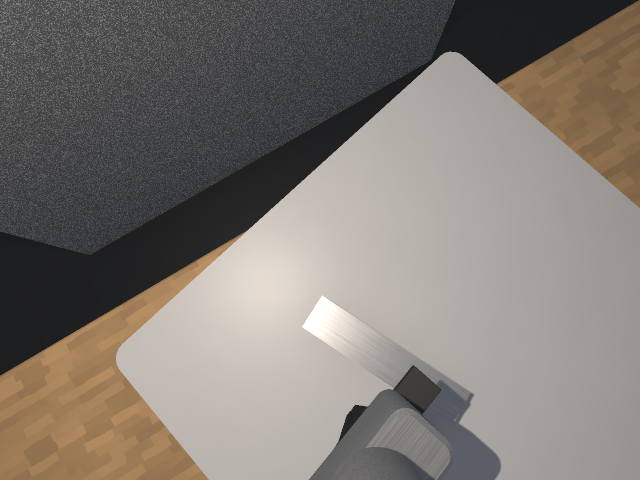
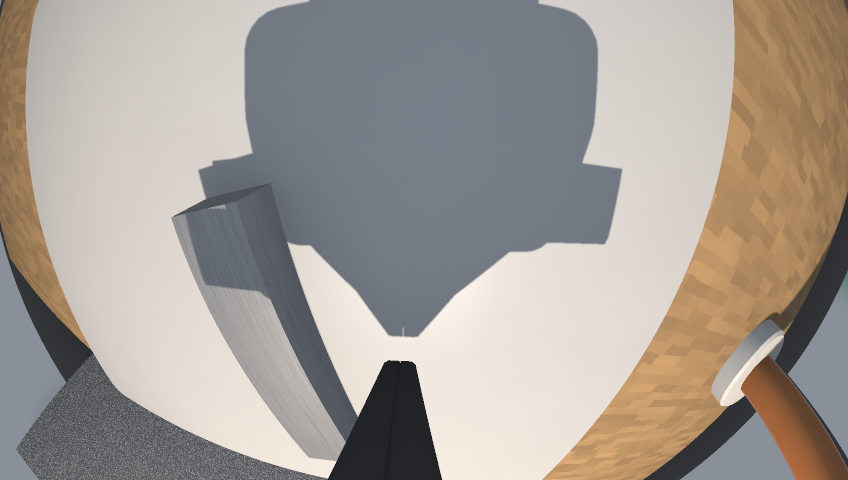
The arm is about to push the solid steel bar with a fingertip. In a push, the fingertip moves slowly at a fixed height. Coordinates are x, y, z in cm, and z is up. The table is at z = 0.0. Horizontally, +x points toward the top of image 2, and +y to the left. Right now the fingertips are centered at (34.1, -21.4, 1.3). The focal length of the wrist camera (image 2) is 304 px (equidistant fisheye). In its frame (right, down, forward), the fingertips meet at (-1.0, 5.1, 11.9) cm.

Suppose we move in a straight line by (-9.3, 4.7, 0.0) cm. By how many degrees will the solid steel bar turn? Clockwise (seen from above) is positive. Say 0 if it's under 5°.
14
